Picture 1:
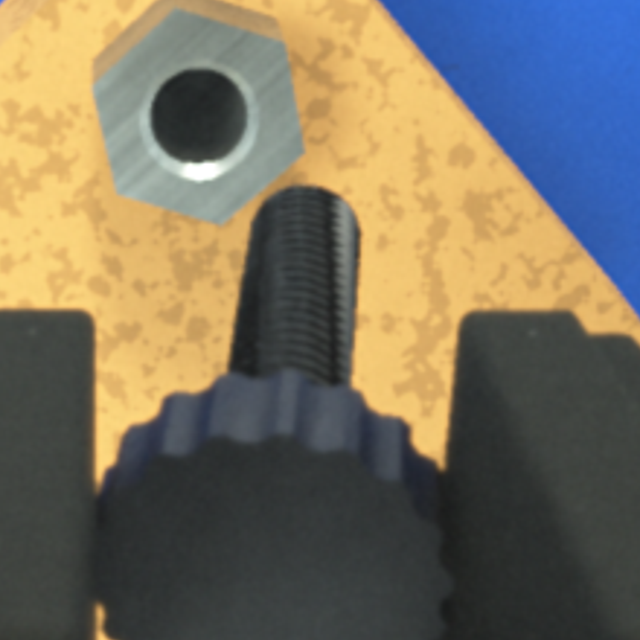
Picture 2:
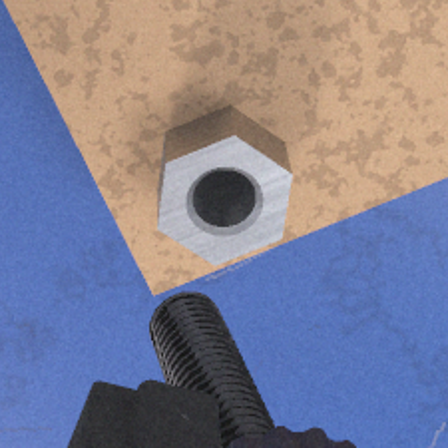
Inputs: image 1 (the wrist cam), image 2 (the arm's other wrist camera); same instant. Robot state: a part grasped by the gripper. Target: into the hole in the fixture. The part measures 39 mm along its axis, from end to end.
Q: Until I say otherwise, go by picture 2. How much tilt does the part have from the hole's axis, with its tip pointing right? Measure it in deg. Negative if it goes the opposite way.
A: -11
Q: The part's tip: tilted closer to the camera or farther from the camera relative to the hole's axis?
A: Farther
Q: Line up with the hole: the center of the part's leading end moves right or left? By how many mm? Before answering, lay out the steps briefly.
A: Tip at (184, 323), hole at (224, 201)
Gap along the axis ≈ 29.9 mm
Pushed straight in, it lands at (180, 189)
Its miss has a component of 43.7 px left
Scale that way ≈ 7.52 px/mm
Offset = 43.7 / 7.52 = 5.8 mm
Final answer: Right, 5.8 mm
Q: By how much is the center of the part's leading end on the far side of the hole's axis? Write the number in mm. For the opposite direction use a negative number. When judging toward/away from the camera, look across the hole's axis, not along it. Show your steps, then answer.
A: Picture 2: tip at (184, 323), hole at (224, 201)
Picture 1: tip at (305, 232), hole at (199, 120)
Let g be the gap along the axis, d the offset away from picture 2's camera, and s the offset to the right in picture 2
s ≈ -5.8 mm
In picture 2 it looks 12.2 mm out along the axis: 0.49 g + 0.87 d + 0.03 s = 12.2
In picture 1 it looks 8.9 mm out along the axis: 0.27 g - 0.94 d + 0.23 s = 8.9
Solving: g = 29.5 mm, d = -2.4 mm
Final answer: -2.4
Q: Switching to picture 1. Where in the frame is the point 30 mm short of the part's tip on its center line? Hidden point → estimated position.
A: (277, 479)
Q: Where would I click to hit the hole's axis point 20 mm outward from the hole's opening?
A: (210, 190)
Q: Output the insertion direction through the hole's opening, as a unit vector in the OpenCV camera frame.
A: [-0.01, -0.47, 0.88]
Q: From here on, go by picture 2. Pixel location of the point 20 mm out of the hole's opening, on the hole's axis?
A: (234, 286)
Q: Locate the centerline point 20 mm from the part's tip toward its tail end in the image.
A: (229, 433)
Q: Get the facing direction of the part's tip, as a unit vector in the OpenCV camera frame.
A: [-0.29, -0.20, 0.94]
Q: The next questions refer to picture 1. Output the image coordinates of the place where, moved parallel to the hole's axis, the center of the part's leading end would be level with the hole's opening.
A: (271, 119)
